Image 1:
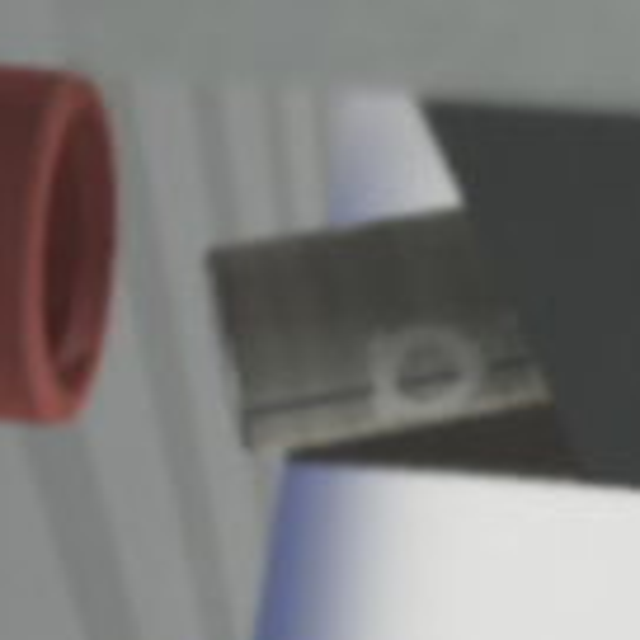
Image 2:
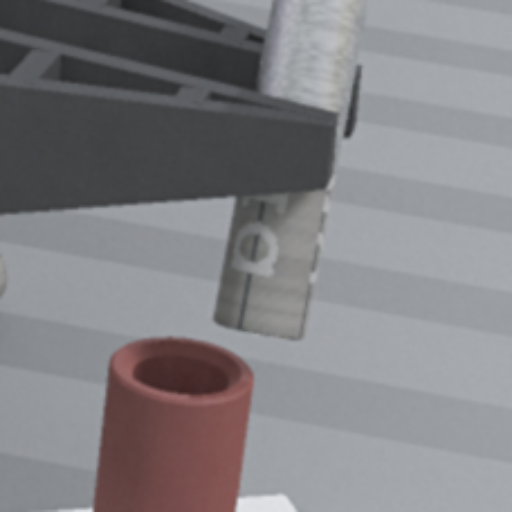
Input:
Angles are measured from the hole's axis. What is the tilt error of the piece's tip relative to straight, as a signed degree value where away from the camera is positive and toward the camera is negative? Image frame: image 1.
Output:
-13°
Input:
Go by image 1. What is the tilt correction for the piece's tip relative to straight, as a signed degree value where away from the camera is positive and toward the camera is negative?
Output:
+13°
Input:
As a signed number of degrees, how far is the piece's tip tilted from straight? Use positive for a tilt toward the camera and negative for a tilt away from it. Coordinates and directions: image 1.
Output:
+13°
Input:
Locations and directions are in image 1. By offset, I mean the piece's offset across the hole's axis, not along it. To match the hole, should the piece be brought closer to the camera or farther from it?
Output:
Closer
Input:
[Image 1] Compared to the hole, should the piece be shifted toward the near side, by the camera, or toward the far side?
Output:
Toward the near side, 6.7 mm.
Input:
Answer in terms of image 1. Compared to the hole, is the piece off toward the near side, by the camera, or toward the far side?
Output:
Toward the far side, 6.7 mm.
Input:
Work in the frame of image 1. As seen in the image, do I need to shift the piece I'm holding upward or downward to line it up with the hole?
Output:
upward
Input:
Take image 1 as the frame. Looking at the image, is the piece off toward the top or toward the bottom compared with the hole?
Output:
It's off toward the bottom of the image.
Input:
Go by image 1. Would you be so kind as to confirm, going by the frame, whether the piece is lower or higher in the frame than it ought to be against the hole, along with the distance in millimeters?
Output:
Lower, 4.2 mm
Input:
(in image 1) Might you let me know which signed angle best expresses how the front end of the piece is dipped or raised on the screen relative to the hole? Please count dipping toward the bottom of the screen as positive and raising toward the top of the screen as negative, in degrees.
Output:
+15°
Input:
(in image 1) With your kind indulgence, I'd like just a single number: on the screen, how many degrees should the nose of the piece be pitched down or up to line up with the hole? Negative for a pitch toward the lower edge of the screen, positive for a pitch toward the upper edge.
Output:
+15°
